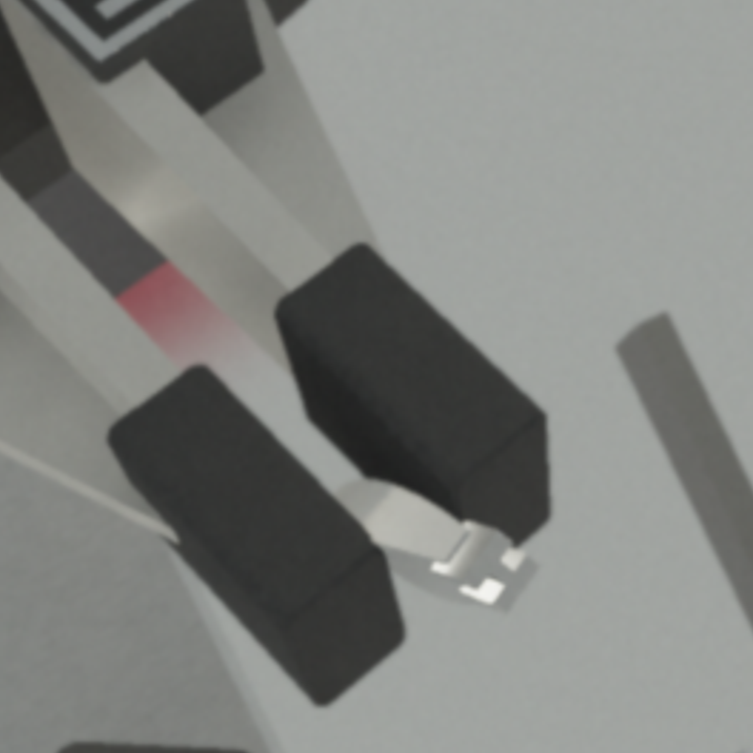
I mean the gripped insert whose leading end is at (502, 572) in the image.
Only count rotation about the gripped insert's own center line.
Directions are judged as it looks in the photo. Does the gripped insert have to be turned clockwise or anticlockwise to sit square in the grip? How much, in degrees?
Clockwise, 16°
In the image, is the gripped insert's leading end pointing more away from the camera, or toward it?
Toward
